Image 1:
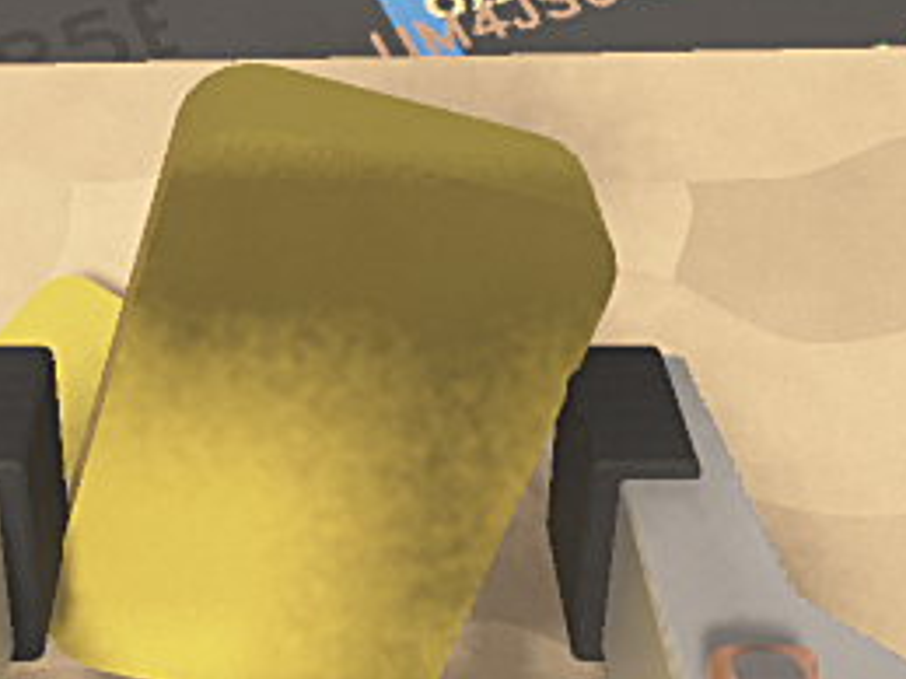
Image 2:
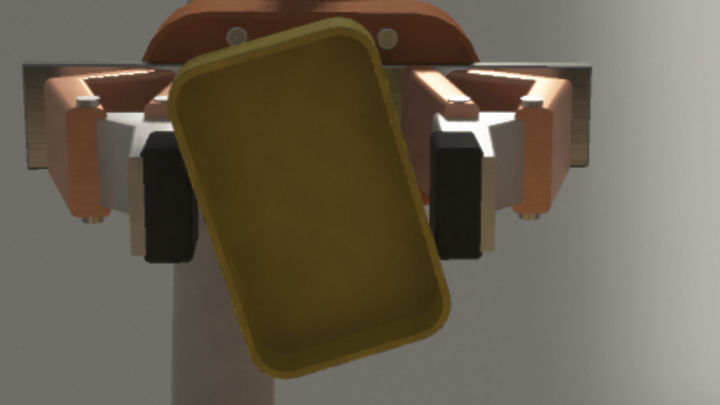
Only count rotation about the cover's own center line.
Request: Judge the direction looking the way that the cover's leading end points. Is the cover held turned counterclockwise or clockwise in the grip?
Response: clockwise

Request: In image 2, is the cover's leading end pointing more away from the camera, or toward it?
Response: toward

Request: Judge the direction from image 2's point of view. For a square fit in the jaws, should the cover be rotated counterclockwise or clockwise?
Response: clockwise

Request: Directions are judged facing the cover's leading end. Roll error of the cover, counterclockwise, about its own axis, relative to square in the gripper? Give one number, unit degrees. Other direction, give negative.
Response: 16
